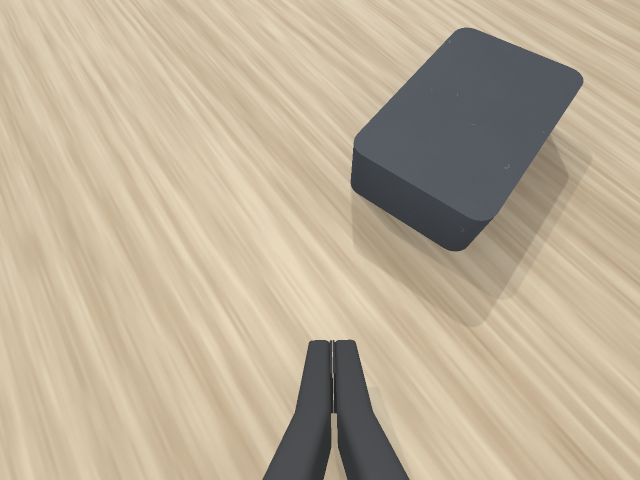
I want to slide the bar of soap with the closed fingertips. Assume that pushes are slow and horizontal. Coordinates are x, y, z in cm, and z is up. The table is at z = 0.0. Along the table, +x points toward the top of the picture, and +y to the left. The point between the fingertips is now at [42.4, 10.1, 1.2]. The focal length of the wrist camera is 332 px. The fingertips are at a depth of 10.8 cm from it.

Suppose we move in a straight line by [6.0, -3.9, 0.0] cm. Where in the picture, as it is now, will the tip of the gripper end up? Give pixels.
[428, 197]

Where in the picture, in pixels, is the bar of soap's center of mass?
[461, 132]

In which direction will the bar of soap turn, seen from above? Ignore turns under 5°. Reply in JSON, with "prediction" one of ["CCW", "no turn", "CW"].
{"prediction": "no turn"}
